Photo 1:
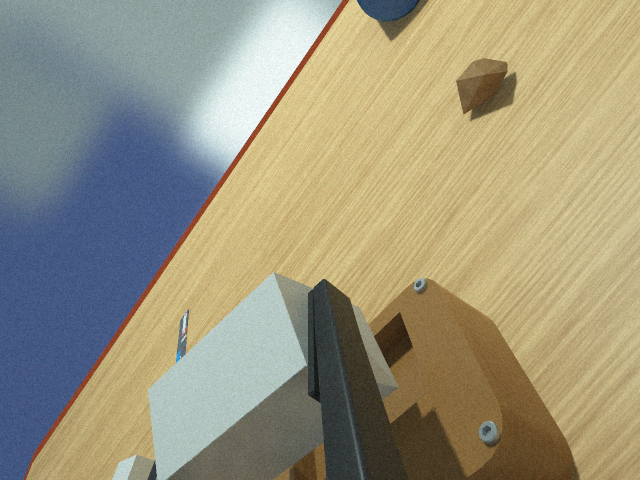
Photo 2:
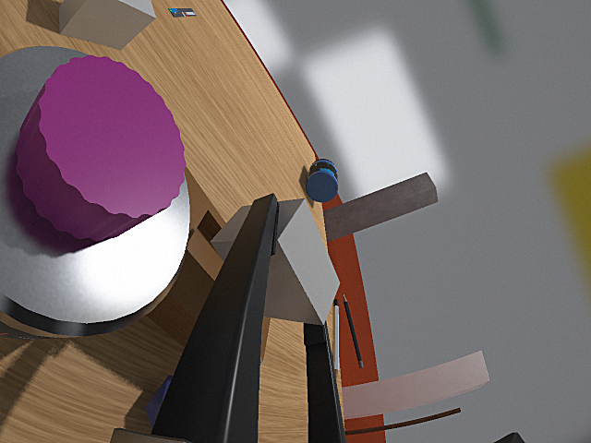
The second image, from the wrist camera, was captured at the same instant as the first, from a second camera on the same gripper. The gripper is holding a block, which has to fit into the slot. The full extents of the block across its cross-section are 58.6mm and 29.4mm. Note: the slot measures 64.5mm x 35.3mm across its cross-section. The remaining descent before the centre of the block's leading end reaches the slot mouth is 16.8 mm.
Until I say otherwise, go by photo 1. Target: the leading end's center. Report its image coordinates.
(312, 396)

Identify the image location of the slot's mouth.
(349, 405)

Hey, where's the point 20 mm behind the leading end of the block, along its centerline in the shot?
(268, 388)

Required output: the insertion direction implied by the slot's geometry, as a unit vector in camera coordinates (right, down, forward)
[0.77, 0.49, 0.40]

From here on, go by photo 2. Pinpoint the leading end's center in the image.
(251, 264)

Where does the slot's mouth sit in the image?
(229, 267)

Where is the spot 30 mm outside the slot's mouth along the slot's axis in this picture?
(272, 253)

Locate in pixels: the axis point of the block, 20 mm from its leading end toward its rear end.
(281, 265)

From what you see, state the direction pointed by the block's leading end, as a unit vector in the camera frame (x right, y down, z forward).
[-0.84, 0.07, 0.54]

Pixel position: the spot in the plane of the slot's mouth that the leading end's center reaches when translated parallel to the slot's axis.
(228, 271)

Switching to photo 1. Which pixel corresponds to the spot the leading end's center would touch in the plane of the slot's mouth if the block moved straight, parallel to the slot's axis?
(351, 414)

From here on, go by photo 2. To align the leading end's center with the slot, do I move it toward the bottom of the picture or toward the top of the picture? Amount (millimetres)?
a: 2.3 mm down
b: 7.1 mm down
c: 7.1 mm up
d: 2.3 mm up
d

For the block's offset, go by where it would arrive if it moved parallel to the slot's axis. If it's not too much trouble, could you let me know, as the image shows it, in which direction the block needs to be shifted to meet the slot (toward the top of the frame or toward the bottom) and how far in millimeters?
Toward the top of the frame, 2.3 mm

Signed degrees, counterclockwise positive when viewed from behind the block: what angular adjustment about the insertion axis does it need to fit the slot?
+2

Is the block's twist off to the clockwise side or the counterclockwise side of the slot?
clockwise

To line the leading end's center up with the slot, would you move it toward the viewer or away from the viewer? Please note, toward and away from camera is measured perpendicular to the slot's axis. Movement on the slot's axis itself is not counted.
Away

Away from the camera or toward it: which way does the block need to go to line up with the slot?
away

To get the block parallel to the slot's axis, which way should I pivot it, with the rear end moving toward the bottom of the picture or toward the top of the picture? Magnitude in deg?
15° up

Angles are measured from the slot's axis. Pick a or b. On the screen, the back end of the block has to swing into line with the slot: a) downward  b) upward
b

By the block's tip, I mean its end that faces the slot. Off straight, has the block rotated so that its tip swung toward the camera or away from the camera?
Away from the camera

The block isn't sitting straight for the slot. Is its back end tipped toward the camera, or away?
Toward

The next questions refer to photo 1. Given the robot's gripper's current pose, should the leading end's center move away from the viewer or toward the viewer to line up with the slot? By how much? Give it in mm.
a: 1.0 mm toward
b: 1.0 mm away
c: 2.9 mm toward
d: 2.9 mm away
d

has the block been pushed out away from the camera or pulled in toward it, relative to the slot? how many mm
pulled in toward the camera, 2.9 mm

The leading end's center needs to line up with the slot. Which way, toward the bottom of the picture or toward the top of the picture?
Up

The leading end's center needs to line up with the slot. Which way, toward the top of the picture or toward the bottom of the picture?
Up
